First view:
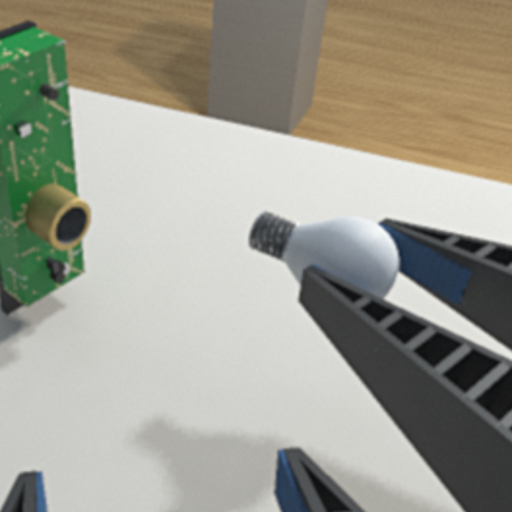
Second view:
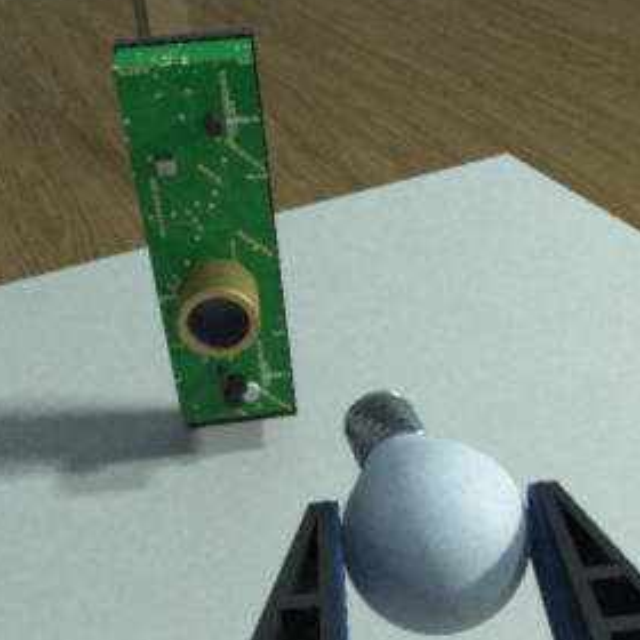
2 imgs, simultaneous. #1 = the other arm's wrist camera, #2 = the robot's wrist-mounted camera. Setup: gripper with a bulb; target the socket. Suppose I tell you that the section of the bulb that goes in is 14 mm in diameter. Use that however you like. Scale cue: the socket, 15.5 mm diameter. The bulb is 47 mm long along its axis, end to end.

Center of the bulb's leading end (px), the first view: (257, 229)
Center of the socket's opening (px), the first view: (71, 225)
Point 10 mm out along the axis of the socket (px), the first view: (89, 237)
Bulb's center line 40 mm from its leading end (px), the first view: (370, 275)
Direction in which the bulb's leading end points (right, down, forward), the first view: [-0.79, -0.42, 0.45]
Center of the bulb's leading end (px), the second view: (377, 418)
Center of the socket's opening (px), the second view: (218, 324)
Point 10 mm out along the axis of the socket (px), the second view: (218, 346)
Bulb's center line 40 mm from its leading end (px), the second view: (453, 571)
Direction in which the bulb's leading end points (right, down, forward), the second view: [-0.31, -0.52, 0.80]
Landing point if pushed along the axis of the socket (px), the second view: (339, 262)
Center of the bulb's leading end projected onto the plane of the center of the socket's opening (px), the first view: (131, 161)
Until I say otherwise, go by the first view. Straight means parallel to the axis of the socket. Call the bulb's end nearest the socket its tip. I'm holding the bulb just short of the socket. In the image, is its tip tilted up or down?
Down
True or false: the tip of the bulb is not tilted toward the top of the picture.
True
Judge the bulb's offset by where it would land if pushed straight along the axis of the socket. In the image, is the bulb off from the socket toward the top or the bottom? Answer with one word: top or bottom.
top
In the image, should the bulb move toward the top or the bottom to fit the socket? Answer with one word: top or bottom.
bottom
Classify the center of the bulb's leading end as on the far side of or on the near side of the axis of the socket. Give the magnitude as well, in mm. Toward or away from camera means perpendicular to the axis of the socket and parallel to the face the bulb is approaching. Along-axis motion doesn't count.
Far side, 12 mm
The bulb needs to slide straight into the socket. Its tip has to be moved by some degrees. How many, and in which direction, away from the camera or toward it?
6 degrees, away from the camera.
